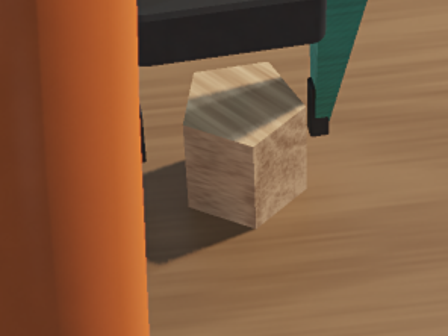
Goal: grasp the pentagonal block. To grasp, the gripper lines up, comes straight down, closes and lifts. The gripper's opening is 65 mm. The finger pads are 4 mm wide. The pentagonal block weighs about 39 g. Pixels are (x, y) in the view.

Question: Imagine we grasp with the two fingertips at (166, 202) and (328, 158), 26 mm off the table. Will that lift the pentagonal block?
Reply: No
